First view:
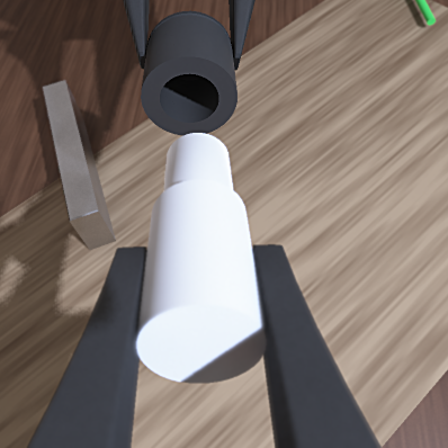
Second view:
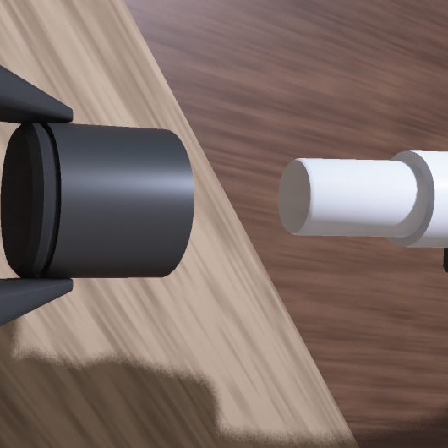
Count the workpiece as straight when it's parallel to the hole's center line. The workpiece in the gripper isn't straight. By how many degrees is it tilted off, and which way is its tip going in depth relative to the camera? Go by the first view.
11°, tip away from the camera

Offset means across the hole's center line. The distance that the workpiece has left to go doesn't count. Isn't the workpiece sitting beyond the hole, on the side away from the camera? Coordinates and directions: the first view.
No

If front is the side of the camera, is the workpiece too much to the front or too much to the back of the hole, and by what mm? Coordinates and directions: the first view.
Too much to the front, 3 mm.

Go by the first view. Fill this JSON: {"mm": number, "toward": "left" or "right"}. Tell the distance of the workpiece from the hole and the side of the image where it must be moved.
{"mm": 2, "toward": "left"}

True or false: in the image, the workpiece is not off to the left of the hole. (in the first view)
True
